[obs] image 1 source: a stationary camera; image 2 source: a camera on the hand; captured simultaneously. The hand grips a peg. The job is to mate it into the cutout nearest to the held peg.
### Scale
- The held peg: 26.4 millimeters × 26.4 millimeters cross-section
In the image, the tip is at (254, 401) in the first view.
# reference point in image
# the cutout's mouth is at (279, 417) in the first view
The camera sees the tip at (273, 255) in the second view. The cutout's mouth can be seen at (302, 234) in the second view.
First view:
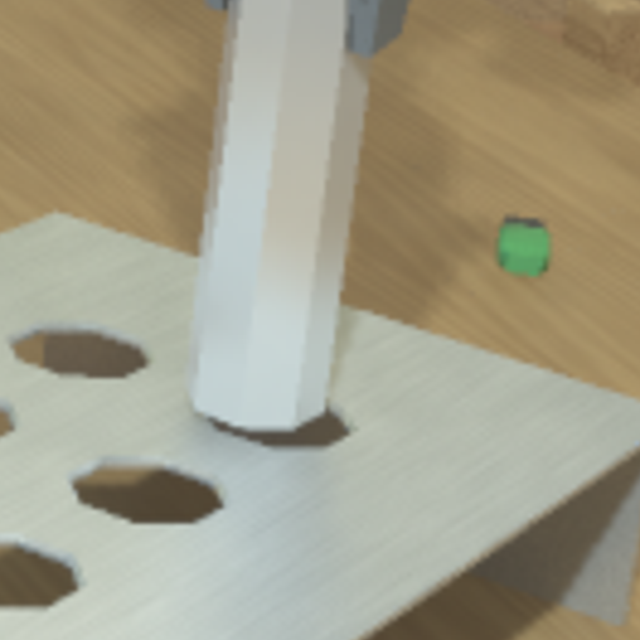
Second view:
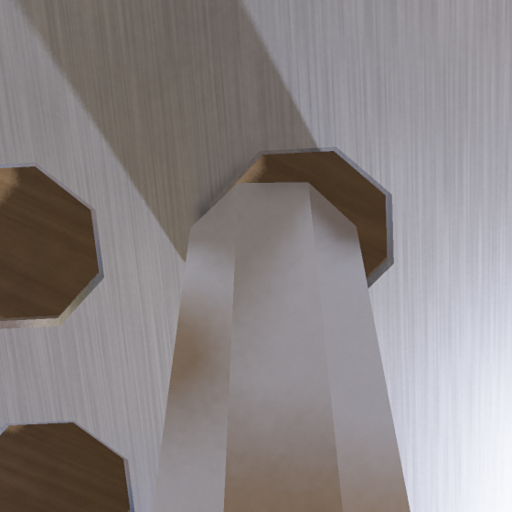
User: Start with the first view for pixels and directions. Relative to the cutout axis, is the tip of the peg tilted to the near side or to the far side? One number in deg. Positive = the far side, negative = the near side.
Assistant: 4

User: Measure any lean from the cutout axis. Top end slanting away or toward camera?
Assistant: toward

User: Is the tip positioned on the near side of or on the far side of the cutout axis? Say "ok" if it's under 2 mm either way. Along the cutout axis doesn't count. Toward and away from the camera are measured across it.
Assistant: ok
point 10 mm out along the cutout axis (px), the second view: (303, 259)
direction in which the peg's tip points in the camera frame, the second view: [-0.02, -0.40, 0.92]
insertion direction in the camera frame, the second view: [0.01, -0.35, 0.94]
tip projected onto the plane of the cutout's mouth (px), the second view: (273, 248)
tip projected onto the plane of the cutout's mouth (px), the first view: (252, 413)
